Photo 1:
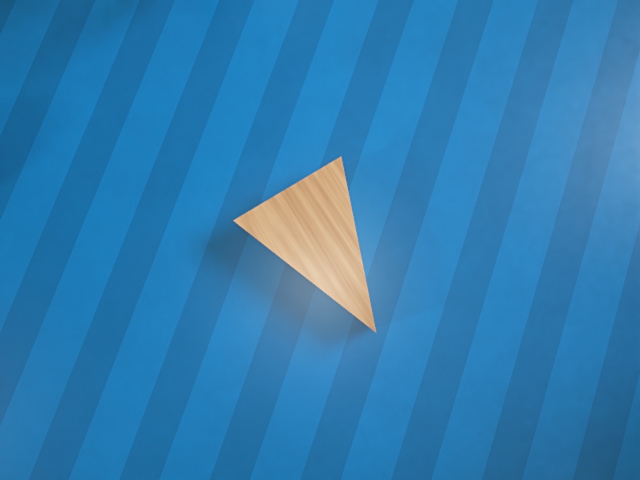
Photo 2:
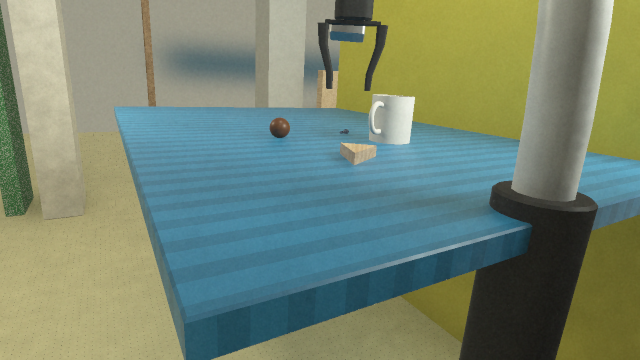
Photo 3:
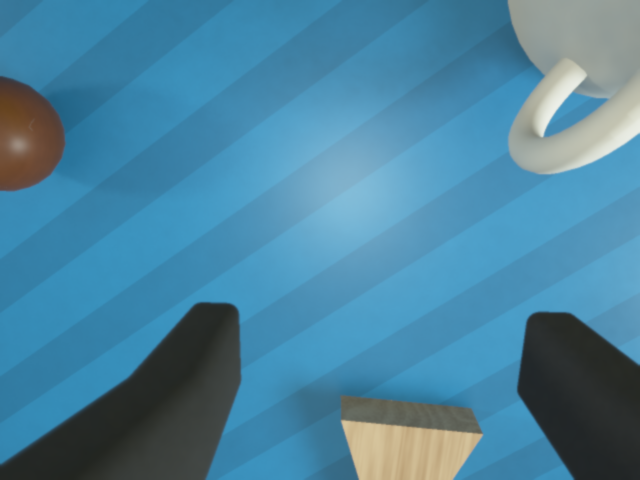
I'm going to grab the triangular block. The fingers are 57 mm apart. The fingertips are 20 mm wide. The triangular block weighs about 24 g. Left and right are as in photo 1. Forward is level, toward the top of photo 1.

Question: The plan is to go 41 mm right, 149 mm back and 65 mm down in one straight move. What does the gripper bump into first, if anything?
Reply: Nothing
